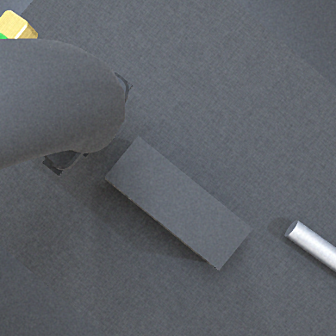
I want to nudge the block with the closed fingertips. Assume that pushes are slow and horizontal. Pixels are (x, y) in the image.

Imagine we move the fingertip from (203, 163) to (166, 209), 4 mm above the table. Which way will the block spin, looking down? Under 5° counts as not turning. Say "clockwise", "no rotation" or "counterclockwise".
no rotation
